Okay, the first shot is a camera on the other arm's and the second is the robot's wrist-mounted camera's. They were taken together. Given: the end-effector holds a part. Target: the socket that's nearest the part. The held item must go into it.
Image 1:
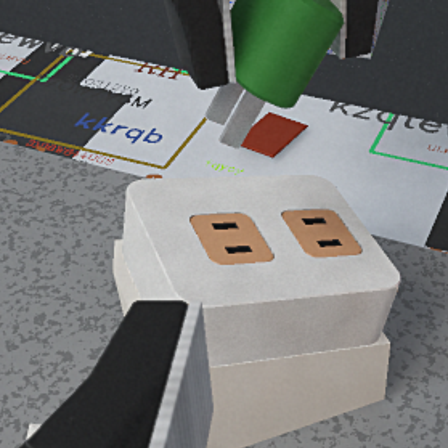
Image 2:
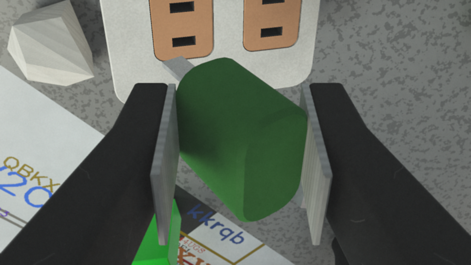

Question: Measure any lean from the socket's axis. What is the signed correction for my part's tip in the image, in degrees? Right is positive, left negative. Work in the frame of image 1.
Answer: 19°
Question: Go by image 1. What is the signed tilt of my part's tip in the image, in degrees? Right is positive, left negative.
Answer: -19°
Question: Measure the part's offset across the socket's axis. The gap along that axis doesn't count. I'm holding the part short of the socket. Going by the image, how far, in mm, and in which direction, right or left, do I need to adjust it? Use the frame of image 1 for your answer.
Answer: 8 mm, right
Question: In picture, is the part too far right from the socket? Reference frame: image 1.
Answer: No
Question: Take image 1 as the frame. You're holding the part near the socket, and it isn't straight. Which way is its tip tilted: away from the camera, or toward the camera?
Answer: toward
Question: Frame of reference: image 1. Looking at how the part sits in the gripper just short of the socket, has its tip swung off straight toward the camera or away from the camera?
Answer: Its tip has swung 8° toward the camera.
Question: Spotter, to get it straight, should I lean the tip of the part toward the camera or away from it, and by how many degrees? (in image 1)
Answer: Away from the camera, 8°
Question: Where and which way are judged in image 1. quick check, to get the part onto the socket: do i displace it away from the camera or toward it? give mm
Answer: away from the camera, 4 mm
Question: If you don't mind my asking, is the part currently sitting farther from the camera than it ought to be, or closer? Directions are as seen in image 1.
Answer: closer
